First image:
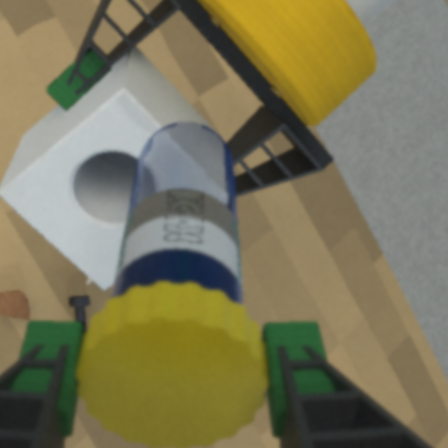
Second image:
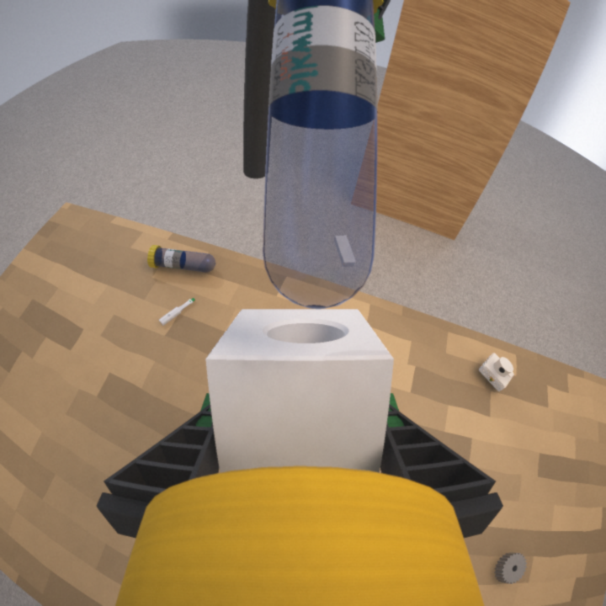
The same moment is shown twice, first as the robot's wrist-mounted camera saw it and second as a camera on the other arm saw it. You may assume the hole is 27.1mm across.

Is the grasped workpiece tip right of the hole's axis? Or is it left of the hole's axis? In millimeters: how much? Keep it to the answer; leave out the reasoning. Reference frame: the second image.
Right, 3.0 mm
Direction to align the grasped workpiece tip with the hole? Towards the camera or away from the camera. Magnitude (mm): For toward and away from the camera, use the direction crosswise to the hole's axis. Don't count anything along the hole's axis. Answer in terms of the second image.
Away, 32.2 mm
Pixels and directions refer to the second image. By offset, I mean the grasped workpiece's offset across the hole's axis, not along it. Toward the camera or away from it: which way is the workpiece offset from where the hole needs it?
Toward
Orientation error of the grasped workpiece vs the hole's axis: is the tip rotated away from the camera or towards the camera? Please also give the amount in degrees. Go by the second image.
Towards, 1°
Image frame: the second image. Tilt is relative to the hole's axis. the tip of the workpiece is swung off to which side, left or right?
left
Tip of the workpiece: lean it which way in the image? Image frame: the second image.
Right
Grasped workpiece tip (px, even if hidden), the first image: (186, 149)
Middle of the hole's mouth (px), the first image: (113, 190)
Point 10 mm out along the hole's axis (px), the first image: (111, 206)
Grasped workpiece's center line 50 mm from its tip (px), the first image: (181, 242)
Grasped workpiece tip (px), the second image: (316, 306)
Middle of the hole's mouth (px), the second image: (305, 329)
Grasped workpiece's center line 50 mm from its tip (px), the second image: (323, 105)
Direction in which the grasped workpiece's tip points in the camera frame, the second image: [-0.03, 0.98, 0.18]
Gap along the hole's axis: 15.3 mm
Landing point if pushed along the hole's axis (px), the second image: (315, 365)
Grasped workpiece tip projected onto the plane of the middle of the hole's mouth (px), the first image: (185, 127)
